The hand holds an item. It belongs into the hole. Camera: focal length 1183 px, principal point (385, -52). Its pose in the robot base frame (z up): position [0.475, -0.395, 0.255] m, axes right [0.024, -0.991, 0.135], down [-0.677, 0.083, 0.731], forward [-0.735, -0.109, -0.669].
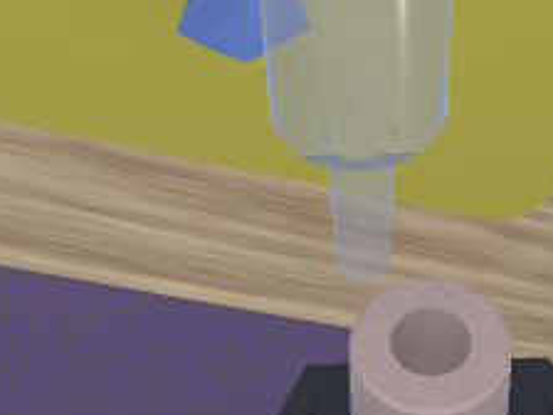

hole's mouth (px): (430, 341)
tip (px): (363, 260)
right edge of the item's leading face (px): (388, 260)
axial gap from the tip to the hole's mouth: 7 mm
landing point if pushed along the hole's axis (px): (364, 315)
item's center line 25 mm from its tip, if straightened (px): (357, 27)

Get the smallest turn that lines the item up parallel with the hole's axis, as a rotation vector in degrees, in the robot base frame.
[0, 2, 0]

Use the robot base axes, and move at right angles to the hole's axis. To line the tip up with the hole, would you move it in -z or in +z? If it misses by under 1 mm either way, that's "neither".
+z

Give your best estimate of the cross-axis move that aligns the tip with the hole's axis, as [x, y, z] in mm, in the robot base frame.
[0.8, -5.3, 3.4]

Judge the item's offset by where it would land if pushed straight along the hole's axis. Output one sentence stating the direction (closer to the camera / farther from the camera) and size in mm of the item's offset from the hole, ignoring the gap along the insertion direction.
The item is 3 mm farther from the camera.

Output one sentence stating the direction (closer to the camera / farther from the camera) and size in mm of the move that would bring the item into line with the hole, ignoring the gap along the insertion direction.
Move it 3 mm closer to the camera.

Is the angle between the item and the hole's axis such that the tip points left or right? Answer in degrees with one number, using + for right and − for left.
0

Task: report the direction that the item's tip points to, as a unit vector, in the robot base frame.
[-0.98, 0.00, 0.20]

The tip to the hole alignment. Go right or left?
right

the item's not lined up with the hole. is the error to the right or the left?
to the left

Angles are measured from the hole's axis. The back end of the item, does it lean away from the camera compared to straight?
No

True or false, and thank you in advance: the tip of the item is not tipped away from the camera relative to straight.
False
